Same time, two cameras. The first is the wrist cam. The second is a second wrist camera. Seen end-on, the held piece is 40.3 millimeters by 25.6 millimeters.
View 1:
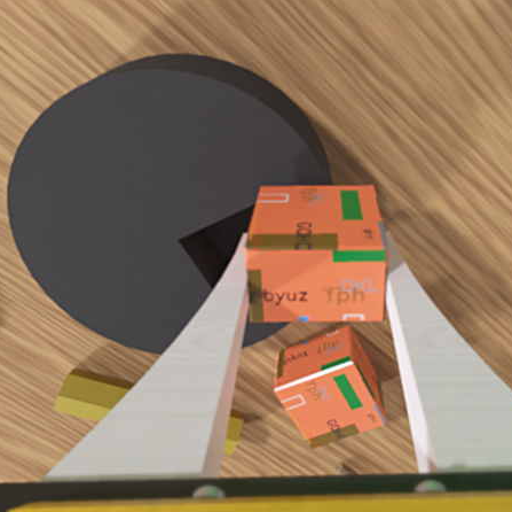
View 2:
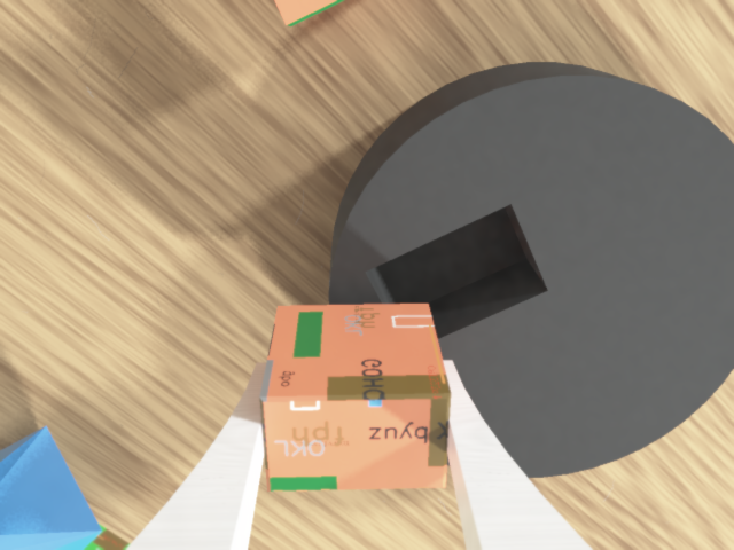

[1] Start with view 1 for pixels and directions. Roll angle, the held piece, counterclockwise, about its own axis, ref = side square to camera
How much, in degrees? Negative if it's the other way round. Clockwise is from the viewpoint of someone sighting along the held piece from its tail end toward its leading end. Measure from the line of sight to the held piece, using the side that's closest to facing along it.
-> 1

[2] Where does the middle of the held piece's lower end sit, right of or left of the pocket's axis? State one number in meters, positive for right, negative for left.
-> 0.0261

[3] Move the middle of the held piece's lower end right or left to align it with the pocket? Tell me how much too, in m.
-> left, 0.0261 m

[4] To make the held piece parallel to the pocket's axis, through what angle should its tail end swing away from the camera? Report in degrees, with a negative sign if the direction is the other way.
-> 1

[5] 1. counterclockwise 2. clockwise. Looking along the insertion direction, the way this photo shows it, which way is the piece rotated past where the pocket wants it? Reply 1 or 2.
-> 2

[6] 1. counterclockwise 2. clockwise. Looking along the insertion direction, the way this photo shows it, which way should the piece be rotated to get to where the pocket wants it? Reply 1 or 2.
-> 1

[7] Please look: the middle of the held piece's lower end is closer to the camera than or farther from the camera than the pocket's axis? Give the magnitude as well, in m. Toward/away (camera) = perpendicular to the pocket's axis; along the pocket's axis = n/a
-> closer, 0.0203 m
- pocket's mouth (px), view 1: [243, 246]
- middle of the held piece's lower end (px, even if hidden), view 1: [317, 217]
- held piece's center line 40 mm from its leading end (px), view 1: [317, 279]
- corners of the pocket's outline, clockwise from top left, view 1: [177, 239], [274, 194], [309, 252], [215, 293]
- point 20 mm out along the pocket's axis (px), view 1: [236, 276]
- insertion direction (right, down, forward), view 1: [-0.02, -0.38, 0.92]
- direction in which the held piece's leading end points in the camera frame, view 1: [-0.01, -0.37, 0.93]
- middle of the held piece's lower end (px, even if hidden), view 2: [353, 344]
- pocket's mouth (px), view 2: [457, 281]
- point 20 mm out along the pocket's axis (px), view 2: [469, 314]
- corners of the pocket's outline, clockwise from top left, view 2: [365, 272], [511, 203], [548, 290], [408, 352]
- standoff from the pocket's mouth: 0.0063 m
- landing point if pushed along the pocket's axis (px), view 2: [353, 333]
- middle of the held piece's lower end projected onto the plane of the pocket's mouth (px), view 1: [317, 209]
